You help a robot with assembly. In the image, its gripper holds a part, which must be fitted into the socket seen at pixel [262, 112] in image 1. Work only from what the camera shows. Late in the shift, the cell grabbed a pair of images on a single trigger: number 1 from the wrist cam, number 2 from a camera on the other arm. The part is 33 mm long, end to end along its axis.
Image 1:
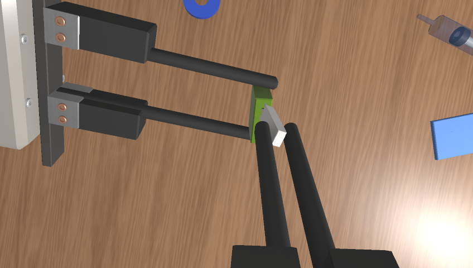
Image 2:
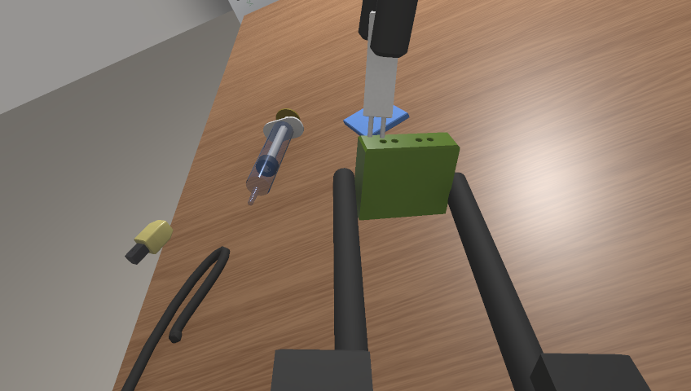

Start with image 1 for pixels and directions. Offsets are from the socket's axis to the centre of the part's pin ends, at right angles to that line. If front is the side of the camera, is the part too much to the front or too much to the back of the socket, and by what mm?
Too much to the front, 4 mm.

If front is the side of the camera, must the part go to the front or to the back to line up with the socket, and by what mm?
To the back, 4 mm.

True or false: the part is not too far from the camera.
True

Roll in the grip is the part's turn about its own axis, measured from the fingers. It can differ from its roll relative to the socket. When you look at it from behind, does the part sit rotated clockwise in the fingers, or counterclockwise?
clockwise

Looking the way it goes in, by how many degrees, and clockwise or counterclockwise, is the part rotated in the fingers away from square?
It's rotated 18° clockwise away from square.

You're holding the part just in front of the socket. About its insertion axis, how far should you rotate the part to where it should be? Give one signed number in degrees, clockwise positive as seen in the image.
-18°

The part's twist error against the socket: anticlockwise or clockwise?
The twist error is clockwise.

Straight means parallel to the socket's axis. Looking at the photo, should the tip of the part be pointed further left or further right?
It should be pointed further right.

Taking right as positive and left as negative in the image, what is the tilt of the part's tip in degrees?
-6°

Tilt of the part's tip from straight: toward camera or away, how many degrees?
Toward, 3°

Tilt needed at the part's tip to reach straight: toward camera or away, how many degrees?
Away, 3°

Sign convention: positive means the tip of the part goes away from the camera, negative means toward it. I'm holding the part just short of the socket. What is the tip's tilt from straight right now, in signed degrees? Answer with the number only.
-3

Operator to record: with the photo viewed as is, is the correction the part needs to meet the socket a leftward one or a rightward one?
Leftward
